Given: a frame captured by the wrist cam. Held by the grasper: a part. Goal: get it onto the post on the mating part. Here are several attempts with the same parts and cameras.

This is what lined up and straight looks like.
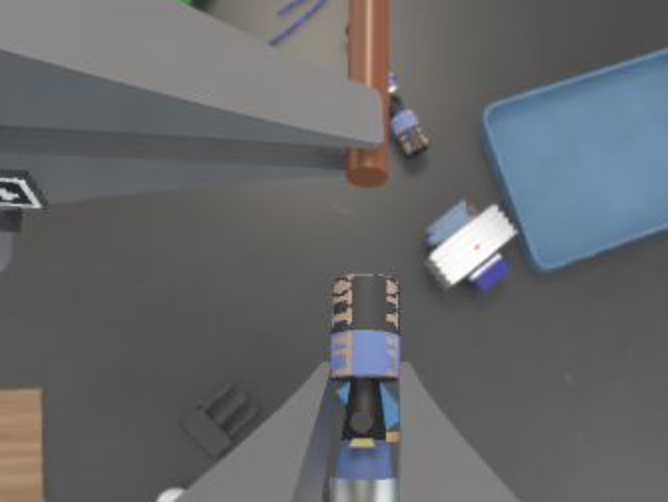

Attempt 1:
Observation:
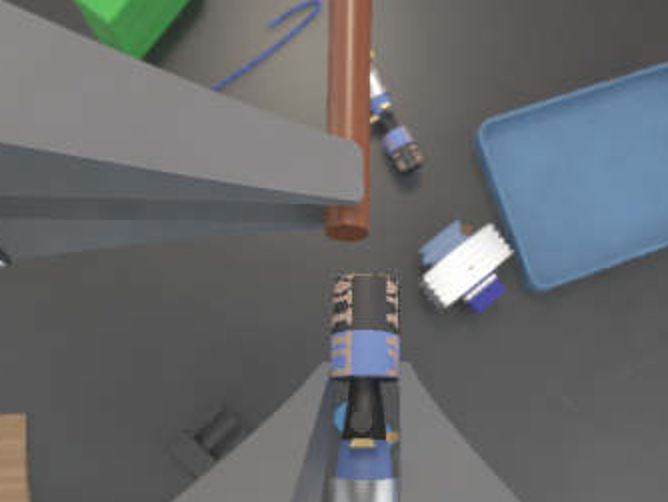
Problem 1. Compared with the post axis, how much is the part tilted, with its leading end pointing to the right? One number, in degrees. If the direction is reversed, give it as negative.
0.0
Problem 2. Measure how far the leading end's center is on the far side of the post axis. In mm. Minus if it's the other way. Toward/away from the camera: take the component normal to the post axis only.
+4.8
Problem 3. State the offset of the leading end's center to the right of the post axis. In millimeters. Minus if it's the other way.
+4.9

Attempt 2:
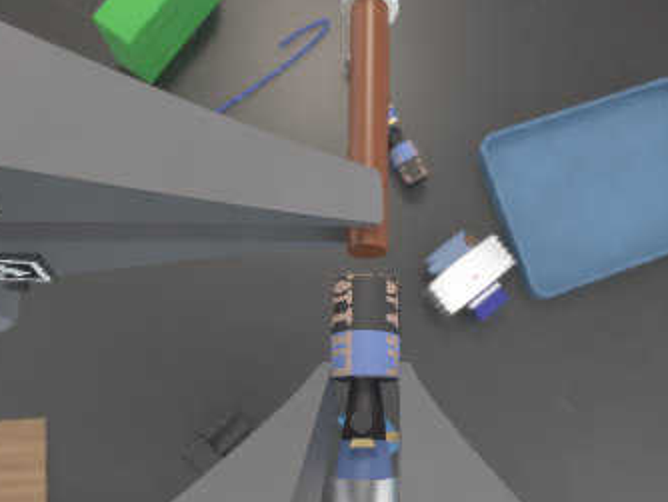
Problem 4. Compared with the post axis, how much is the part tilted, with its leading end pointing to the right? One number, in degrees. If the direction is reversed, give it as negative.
0.0
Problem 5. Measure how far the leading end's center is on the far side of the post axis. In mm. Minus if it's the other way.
-6.3
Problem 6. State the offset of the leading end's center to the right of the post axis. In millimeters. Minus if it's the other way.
-0.3

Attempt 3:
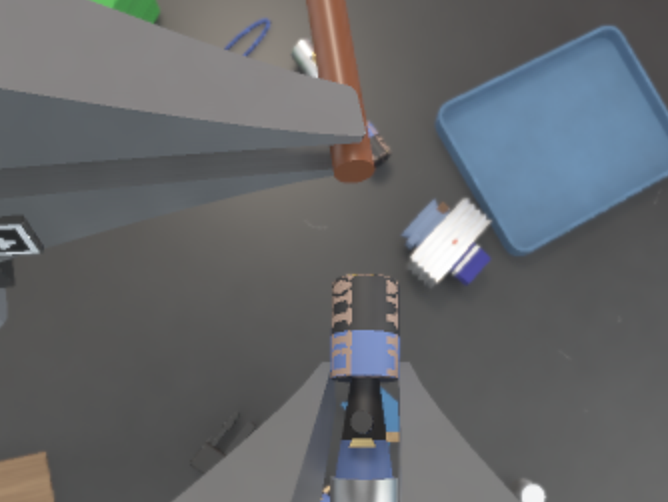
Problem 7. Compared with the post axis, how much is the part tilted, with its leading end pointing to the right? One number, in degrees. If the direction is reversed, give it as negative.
+9.7
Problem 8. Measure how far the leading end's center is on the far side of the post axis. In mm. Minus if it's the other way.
-1.3
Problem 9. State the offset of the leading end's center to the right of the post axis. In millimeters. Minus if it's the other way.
-1.8

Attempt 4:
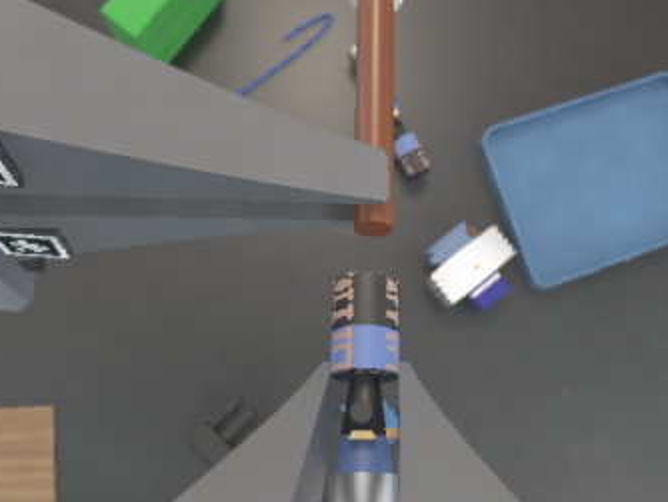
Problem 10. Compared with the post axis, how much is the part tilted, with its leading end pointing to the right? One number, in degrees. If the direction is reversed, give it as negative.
+0.3
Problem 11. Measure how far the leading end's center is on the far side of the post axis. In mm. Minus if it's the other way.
-8.0
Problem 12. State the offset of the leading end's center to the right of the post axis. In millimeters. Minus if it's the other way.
-1.7

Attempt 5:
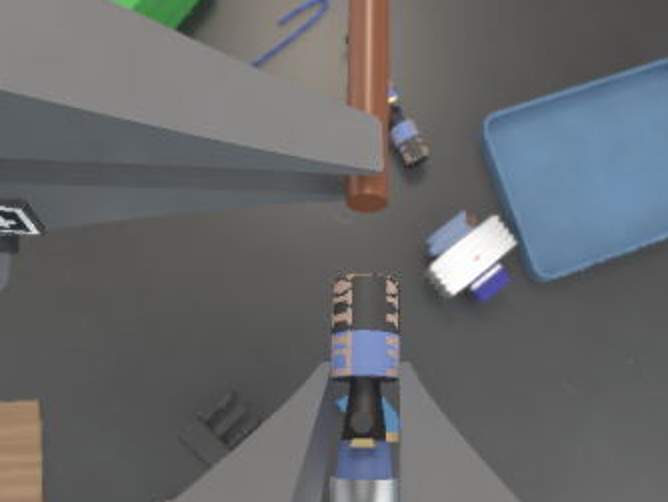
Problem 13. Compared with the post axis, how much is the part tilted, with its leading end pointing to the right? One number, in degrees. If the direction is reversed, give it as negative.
0.0
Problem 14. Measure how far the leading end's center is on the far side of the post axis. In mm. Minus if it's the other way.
-0.1
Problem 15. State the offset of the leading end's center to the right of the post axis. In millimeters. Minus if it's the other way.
0.0

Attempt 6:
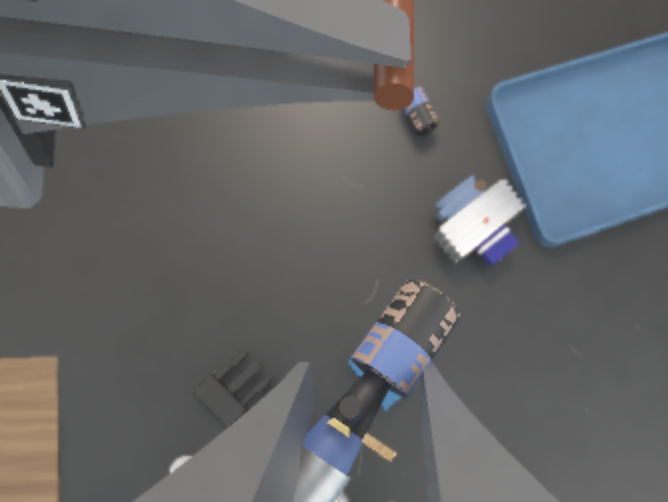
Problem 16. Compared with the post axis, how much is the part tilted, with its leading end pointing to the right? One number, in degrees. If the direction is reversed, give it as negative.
+33.6
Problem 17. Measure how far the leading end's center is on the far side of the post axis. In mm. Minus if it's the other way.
+0.7
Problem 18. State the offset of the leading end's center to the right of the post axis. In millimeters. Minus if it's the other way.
+10.0

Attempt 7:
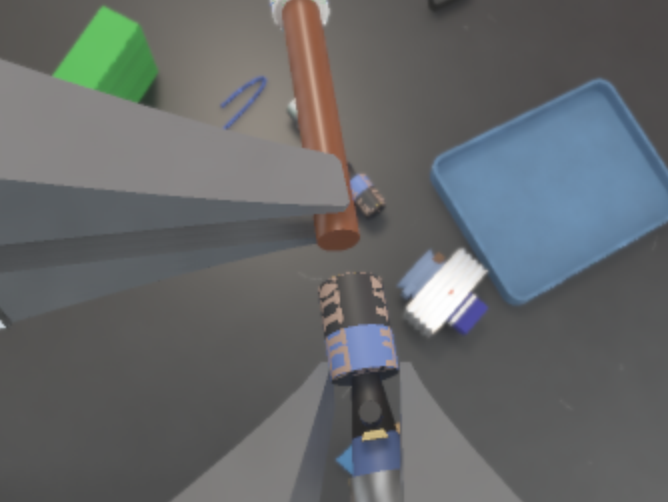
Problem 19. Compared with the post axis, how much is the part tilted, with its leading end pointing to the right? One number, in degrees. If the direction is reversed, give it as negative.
0.0
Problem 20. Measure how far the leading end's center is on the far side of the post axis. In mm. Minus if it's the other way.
+5.1
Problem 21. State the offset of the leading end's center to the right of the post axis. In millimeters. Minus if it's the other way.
+1.0
